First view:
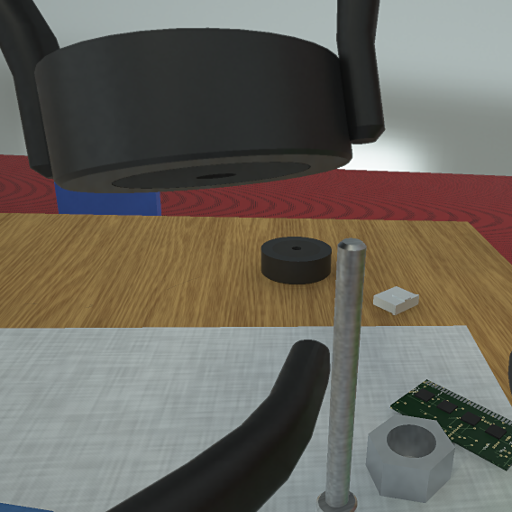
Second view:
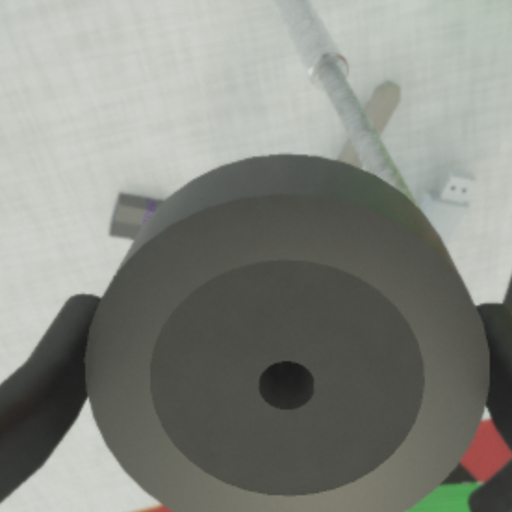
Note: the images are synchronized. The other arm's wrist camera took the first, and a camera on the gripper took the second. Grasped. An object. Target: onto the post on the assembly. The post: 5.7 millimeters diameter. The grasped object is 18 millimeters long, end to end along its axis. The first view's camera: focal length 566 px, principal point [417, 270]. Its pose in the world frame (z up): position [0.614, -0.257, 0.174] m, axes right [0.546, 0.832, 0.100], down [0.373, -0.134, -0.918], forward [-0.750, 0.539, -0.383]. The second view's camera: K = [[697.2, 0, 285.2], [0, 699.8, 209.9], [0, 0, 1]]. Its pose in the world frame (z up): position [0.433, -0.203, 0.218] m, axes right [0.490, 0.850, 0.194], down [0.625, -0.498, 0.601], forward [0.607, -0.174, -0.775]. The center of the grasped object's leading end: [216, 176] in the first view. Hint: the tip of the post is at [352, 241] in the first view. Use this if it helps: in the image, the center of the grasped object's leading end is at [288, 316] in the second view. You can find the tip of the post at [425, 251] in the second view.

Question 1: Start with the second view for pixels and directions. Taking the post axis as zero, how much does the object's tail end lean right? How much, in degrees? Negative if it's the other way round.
-5
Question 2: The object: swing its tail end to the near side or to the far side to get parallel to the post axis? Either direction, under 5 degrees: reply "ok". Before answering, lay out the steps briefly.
Leading end at [288, 316]
10 mm back along its center line: [287, 351]
If it were straight, that would be at [302, 367]
The difference has a component of 16.5 px to the near side
At about 4.68 px/mm, that's 16.5 / 4.68 = 3.5 mm
Its tail end leans asin(3.5 / 10) = 20° that way, so its leading end points to the far side
So: far side
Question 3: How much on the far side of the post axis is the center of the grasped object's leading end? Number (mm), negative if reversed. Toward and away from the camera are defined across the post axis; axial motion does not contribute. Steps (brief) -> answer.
The second view: leading end at [288, 316], post at [425, 251]
The first view: leading end at [216, 176], post at [352, 241]
Let g be the gap along the axis, d the offset away from the second view's camera, and s the offset to the right in the second view
s ≈ -24.4 mm
In the second view it looks -0.7 mm out along the axis: 0.73 g + 0.68 d + 0.09 s = -0.7
In the first view it looks 10.5 mm out along the axis: 0.94 g - 0.33 d + 0.11 s = 10.5
Solving: g = 10.7 mm, d = -9.3 mm
So: -9.3
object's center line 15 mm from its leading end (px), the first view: [203, 94]
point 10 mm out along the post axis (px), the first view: [355, 192]
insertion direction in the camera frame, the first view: [-0.10, 0.92, 0.38]
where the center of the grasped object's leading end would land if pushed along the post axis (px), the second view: [275, 269]
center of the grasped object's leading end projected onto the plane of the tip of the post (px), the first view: [218, 230]
